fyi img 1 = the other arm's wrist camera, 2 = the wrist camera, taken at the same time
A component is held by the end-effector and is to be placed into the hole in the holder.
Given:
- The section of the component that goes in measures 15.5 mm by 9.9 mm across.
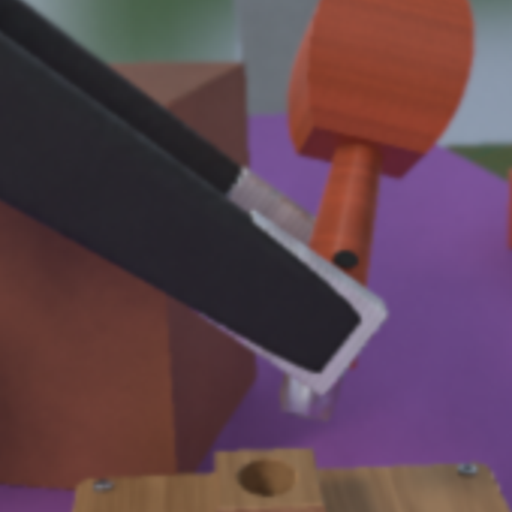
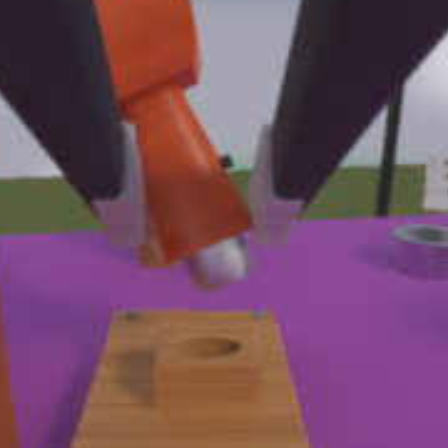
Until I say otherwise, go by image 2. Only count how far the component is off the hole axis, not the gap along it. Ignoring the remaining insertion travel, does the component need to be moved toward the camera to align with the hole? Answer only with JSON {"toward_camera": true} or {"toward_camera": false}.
{"toward_camera": true}
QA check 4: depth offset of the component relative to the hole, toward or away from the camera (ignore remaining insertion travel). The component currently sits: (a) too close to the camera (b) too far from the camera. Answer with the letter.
b
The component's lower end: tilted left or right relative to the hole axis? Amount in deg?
Right, 24°
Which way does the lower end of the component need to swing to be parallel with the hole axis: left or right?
Left
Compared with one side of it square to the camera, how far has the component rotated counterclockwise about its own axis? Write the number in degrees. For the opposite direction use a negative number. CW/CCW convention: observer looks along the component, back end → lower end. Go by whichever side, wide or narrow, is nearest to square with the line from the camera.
-3
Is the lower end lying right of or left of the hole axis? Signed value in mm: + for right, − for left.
5
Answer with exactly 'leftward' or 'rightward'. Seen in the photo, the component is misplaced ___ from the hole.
rightward
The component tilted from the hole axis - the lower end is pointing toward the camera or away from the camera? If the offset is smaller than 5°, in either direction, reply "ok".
Toward
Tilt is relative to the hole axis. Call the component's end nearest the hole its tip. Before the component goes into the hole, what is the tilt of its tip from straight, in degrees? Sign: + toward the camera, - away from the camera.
+15°
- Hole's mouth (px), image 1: (267,476)
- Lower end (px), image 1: (304,416)
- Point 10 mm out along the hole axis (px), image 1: (265,424)
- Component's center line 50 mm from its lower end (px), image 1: (362,137)
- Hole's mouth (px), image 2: (207,345)
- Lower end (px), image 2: (227,283)
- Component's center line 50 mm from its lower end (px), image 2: (143,83)
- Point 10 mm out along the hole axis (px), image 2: (207,307)
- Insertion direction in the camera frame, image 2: [0.00, 0.92, 0.38]
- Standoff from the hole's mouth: 13 mm
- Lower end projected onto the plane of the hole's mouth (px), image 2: (226,333)
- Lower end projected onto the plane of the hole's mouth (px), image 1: (305,486)
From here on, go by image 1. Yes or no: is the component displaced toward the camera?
Yes
